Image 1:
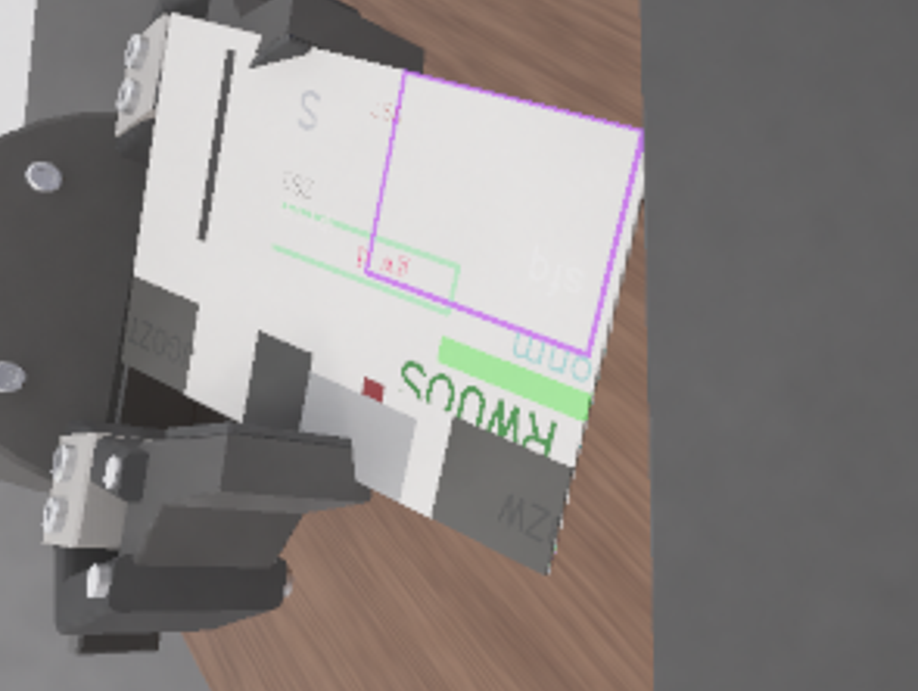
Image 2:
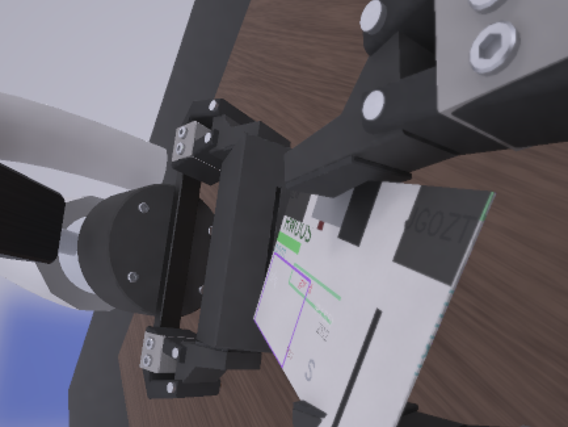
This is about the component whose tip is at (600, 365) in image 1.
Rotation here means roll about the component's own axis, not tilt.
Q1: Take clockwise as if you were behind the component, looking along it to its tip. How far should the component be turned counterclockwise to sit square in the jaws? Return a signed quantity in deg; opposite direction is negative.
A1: +14.0
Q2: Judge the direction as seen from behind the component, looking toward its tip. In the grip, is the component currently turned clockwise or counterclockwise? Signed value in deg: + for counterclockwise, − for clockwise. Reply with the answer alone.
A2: -14.0
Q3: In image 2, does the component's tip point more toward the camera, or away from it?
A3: away
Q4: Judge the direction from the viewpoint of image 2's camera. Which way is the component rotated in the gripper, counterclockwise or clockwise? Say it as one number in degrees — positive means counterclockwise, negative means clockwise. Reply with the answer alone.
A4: -14.0
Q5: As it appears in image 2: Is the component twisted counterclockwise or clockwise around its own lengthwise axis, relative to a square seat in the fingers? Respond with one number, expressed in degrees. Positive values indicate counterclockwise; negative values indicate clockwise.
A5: -14.0
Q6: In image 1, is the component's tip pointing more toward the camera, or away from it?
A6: toward
